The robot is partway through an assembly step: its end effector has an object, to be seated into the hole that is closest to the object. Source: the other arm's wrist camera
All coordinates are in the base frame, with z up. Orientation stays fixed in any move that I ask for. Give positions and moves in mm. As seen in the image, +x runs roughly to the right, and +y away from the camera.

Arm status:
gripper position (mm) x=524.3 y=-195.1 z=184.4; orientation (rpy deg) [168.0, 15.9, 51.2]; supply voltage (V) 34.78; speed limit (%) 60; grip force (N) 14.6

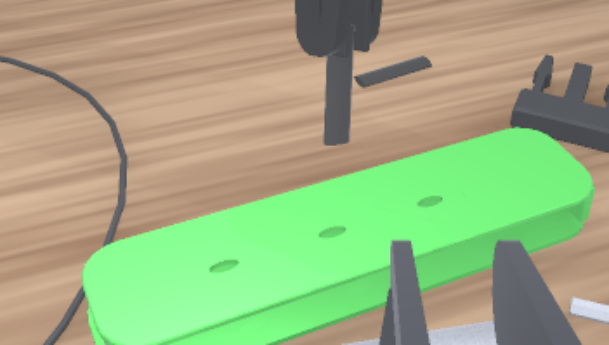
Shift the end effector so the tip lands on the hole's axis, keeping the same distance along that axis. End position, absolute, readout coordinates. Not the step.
x=524.1 y=-195.3 z=184.4
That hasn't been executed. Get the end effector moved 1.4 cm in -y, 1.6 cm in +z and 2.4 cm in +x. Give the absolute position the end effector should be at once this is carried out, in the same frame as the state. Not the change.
x=548.3 y=-209.1 z=200.4
